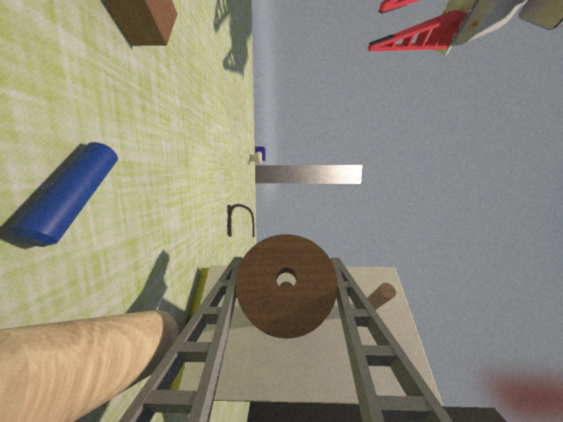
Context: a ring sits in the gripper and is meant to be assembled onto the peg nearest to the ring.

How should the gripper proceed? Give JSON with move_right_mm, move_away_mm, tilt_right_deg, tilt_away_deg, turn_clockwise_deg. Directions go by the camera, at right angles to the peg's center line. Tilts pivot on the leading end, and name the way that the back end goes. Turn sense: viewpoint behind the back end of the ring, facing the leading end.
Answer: {"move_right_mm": 0.1, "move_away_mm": -0.5, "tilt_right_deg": 0, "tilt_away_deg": 0, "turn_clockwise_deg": 0}
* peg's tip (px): (286, 289)
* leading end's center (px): (286, 282)
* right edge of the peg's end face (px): (294, 289)
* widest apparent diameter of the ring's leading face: 98 px
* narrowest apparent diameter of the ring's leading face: 96 px
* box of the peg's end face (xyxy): [278, 281, 294, 297]
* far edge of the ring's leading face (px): (286, 240)
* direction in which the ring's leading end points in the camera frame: [0.02, 0.62, 0.78]
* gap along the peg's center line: 7.3 mm
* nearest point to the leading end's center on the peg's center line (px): (286, 283)
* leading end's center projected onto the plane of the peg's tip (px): (286, 287)
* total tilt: 0.2 degrees
